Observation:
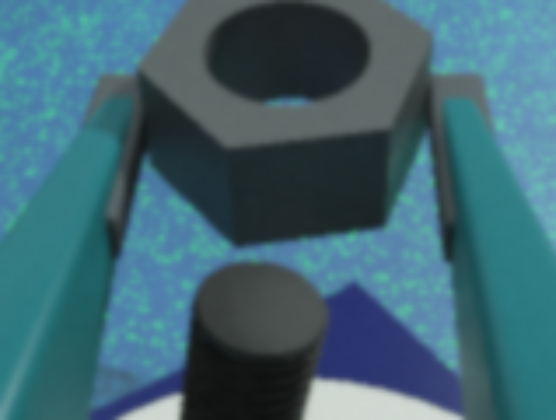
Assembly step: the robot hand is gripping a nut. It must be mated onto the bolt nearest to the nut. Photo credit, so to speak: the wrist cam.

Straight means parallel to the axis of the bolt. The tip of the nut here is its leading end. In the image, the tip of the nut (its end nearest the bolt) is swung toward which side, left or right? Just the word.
right
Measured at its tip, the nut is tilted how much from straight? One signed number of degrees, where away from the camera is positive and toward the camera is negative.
+5°
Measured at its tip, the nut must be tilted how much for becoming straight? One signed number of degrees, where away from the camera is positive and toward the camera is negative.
-5°
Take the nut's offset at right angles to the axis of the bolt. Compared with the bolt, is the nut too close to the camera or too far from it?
Too far
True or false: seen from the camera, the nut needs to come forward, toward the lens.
True
